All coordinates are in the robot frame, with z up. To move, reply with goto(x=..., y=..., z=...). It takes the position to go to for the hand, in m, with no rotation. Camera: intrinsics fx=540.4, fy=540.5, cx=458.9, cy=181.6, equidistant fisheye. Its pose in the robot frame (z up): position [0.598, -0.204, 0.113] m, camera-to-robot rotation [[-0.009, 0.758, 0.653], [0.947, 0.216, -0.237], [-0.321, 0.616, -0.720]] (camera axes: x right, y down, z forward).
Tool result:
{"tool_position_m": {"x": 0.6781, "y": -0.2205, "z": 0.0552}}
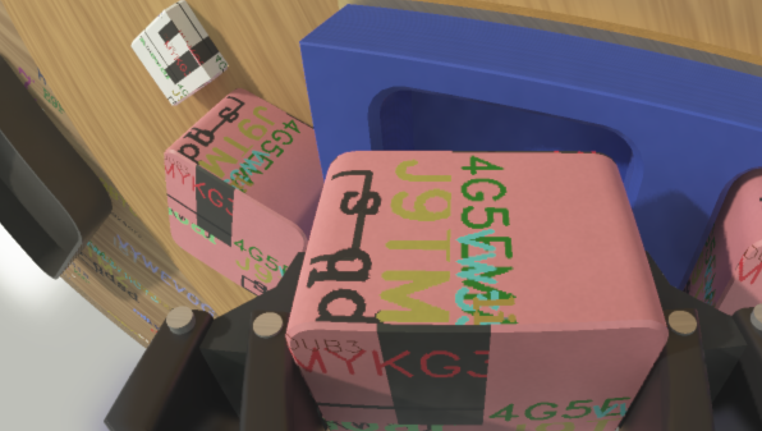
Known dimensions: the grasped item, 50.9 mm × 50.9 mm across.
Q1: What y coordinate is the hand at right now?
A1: -0.2205

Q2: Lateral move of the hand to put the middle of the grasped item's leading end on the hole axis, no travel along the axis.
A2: goto(x=0.6842, y=-0.2206, z=0.0552)
